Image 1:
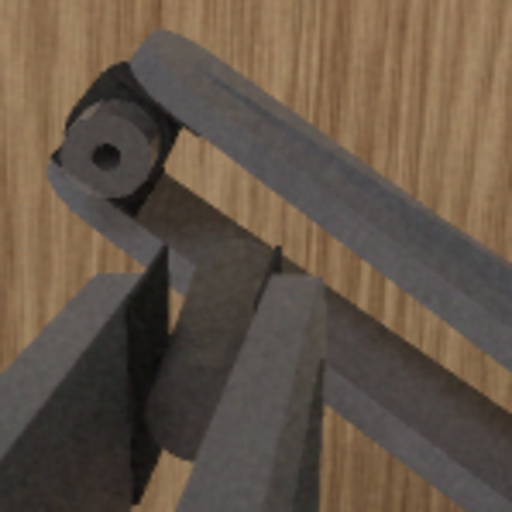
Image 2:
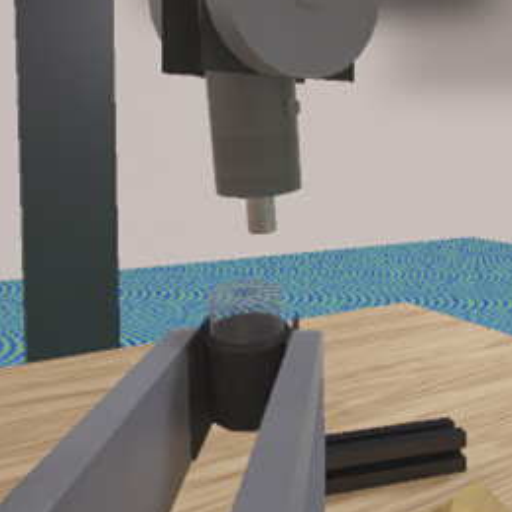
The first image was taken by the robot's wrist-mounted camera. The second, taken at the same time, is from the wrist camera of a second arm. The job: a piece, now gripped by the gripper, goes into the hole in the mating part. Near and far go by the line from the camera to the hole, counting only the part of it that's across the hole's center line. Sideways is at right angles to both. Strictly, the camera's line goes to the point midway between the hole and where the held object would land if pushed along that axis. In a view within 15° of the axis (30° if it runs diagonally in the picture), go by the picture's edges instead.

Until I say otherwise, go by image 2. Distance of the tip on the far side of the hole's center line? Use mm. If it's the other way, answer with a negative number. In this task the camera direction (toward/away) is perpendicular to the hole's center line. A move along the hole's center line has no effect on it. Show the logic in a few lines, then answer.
Image 2: tip at (262,230), hole at (245,292)
Image 1: tip at (246,259), hole at (106,157)
Let g be the gap along the axis, d the offset away from image 2's camera, and s the offset to the right in image 2
s ≈ 3.2 mm
In image 2 it looks 8.4 mm out along the axis: 0.93 g + 0.36 d - 0.01 s = 8.4
In image 1 it looks 22.5 mm across the axis (right is positive): -1.0 d - 0.09 s = 22.5
Solving: g = 17.9 mm, d = -22.8 mm
So: -22.8
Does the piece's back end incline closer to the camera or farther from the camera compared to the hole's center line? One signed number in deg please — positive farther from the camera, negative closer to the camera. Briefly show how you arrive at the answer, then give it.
If it were straight, the piece would be seen about 74° from end-on
It's seen about 75° from end-on
Its back end leans 75 - 74 = 1° farther from the camera, so its tip points closer to the camera
So: +1
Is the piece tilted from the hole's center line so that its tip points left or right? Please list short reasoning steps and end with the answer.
Tip at (262,230)
20 mm back along its center line: (251,87)
If it were straight, that would be at (256,87)
The difference has a component of 4.5 px left
At about 7.55 px/mm, that's 4.5 / 7.55 = 0.6 mm
Its back end leans asin(0.6 / 20) = 2° that way, so its tip points right
So: Right
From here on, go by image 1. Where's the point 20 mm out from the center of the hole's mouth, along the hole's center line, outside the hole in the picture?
(70,213)
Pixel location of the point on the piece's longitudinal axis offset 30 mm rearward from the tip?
(209,392)
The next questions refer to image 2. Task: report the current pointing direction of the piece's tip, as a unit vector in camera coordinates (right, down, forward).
[0.04, 0.98, 0.22]
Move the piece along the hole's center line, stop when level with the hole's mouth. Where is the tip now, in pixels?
(268,347)
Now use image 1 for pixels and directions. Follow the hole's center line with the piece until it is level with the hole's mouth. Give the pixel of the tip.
(258,204)
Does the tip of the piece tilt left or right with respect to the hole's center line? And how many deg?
Right, 1°
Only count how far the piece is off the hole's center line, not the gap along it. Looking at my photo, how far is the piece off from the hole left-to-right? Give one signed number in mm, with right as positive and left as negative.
+23.0 mm
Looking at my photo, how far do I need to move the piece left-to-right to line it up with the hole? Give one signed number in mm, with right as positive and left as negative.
-23.0 mm
